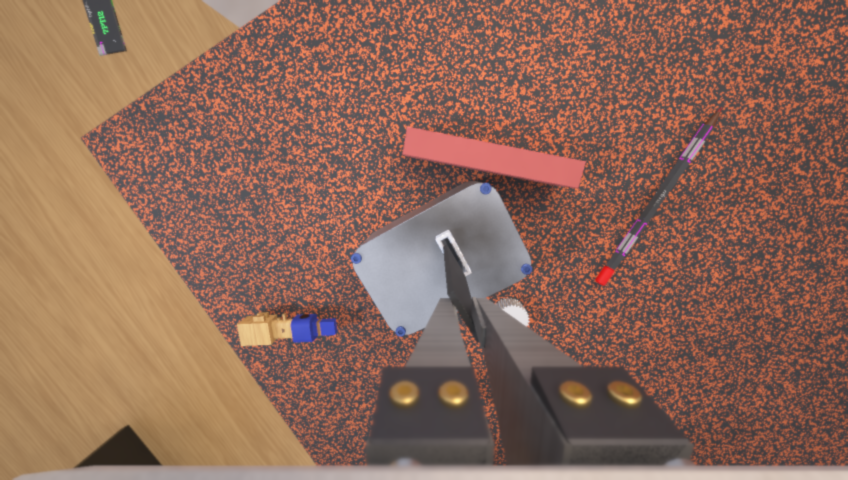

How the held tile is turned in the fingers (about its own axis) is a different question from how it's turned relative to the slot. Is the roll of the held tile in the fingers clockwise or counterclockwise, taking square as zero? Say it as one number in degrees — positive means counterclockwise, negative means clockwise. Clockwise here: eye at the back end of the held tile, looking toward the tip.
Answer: 31
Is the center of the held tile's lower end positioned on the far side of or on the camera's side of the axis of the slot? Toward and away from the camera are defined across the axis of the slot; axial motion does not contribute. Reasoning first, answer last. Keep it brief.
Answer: Tip at [454, 261], slot at [453, 256]
Gap along the axis ≈ 1.5 mm
Pushed straight in, it lands at [454, 260]
Its miss has a component of 3.7 px away from the camera
Scale that way ≈ 1.67 px/mm
Offset = 3.7 / 1.67 = 2.2 mm
Final answer: Far side
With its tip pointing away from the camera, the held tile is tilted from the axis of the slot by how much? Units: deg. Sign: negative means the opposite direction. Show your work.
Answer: If it were straight, the held tile would be seen about 16° from end-on
It's seen about 16° from end-on
Its back end leans 16 - 16 = 0°
Final answer: 0
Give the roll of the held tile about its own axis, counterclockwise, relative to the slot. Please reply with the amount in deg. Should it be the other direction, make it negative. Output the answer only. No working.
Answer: 2
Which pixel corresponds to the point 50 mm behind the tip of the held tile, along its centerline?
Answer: [460, 292]
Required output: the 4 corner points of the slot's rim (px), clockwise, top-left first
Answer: [440, 240], [447, 237], [466, 271], [459, 275]
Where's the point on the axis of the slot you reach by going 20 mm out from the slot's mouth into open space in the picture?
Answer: [455, 266]
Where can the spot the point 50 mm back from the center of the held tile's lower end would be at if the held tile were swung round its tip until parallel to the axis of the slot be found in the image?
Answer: [460, 292]
